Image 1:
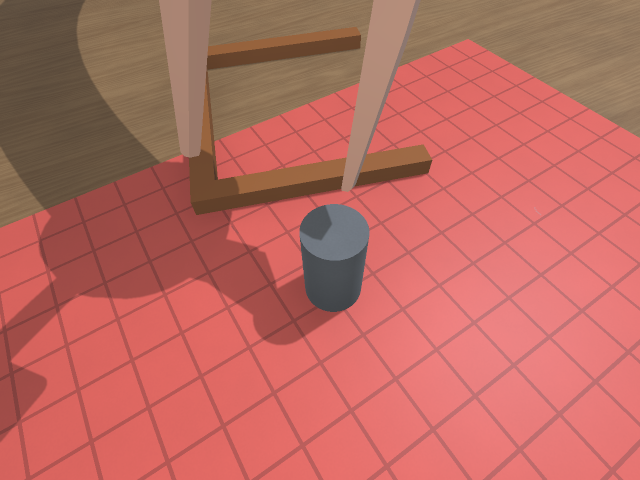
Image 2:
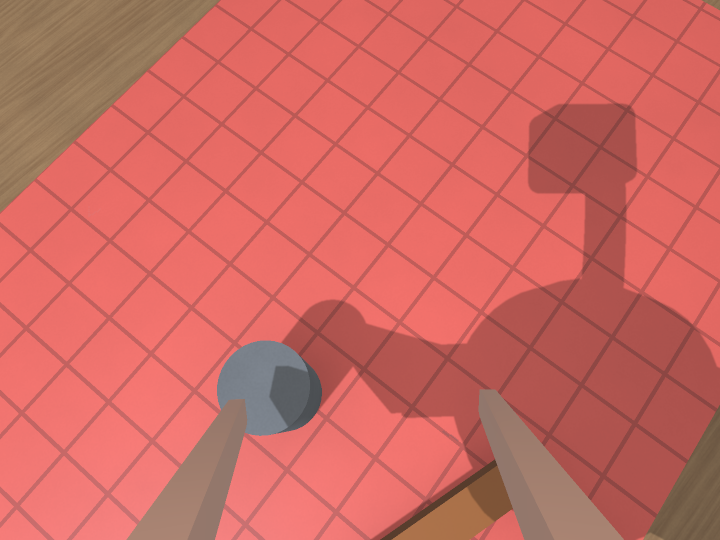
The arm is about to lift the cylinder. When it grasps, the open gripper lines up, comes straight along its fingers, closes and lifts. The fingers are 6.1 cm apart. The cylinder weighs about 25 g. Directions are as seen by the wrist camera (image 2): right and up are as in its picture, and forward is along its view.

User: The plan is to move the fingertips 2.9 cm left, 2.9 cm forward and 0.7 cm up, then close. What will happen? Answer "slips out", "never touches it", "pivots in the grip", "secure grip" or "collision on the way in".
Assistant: secure grip
